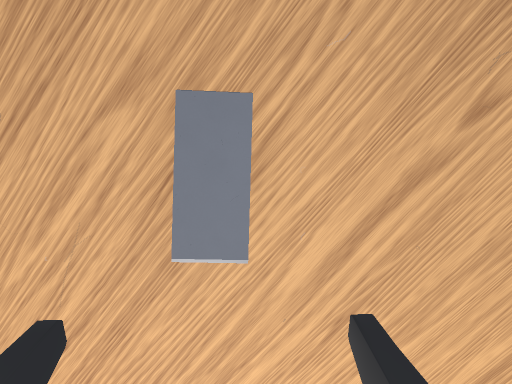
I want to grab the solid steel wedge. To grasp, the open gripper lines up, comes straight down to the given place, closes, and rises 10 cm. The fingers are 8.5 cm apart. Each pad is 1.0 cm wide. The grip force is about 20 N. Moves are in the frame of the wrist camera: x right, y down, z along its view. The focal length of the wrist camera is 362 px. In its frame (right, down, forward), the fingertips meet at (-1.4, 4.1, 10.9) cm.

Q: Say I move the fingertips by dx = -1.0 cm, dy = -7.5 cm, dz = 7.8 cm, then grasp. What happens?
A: The fingers miss it, and close on air.

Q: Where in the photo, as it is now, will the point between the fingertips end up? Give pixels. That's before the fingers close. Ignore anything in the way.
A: (208, 126)
